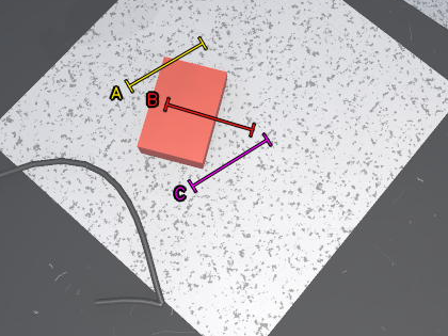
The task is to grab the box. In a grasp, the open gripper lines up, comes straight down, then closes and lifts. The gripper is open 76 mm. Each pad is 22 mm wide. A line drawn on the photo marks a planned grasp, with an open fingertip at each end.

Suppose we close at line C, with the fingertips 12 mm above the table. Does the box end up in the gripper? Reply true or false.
false
